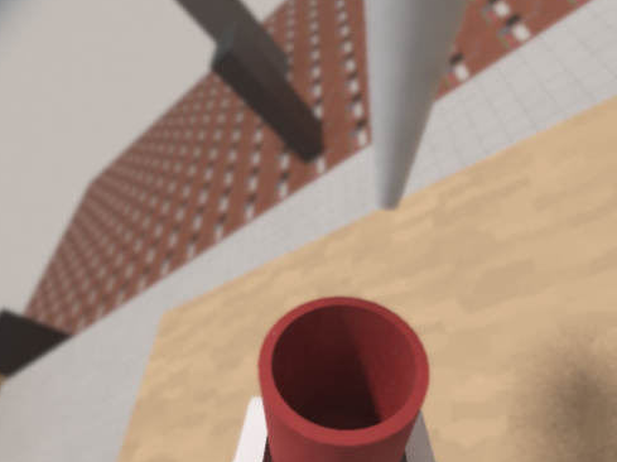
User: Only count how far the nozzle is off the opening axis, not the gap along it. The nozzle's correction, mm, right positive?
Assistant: -2.4 mm
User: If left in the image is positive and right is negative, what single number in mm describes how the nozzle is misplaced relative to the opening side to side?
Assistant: -2.4 mm
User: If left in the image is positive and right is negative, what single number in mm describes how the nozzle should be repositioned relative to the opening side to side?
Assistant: +2.4 mm
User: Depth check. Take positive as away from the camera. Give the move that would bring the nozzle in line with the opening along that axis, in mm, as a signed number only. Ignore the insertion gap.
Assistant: -1.9
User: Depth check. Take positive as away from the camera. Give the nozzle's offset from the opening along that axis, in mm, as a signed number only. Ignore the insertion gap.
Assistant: +1.9
